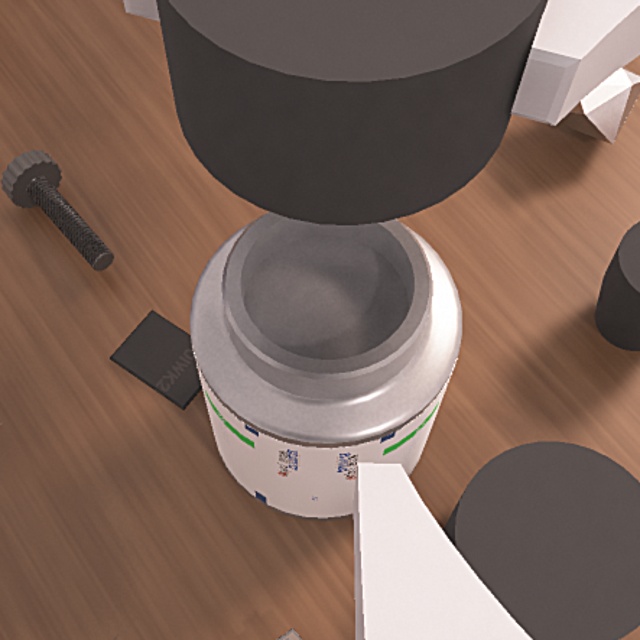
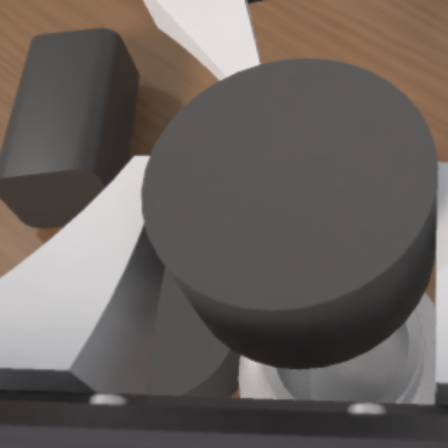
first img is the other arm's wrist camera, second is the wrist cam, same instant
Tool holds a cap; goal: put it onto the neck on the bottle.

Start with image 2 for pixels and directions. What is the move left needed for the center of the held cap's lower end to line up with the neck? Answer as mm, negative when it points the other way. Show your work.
Lower end at (311,243), neck at (341,342)
Gap along the axis ≈ 59.7 mm
Pushed straight on, it lands at (338,342)
Its miss has a component of 2.5 px left
Scale that way ≈ 3.66 px/mm
Offset = 2.5 / 3.66 = 0.7 mm
Answer: -0.7
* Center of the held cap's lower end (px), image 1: (342,85)
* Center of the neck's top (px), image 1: (327,281)
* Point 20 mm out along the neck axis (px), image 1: (330,229)
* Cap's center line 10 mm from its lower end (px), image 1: (345,36)
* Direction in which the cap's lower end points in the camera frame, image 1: [0.03, 0.40, 0.92]
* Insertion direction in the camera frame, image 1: [0.03, 0.40, 0.92]
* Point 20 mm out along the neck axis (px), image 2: (334,314)
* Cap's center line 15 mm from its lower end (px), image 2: (302,207)
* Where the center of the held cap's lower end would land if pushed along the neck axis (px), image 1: (330,281)
